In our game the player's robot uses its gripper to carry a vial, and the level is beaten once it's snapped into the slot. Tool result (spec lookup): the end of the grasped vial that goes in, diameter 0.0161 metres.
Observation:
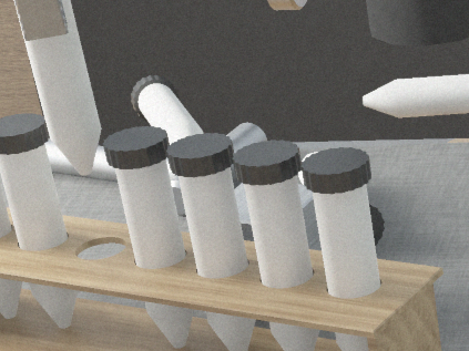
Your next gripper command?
Tilt the vial's top 8.3 degrees farther from the camera, pivoting on its tip. Move the vial 0.8 mm left. Then push it straight in.
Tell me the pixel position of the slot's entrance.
(100, 248)
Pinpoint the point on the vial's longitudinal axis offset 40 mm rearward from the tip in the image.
(57, 60)
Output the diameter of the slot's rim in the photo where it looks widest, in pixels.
52 px
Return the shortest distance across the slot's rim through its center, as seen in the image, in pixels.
21 px
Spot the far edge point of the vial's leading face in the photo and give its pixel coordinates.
(84, 169)
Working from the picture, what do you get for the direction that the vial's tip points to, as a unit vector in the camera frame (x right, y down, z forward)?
[0.07, 0.78, 0.63]
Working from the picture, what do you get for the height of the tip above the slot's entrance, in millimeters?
27.0 mm
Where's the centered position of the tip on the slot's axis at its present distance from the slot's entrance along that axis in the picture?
(83, 172)
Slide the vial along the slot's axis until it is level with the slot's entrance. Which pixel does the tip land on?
(103, 247)
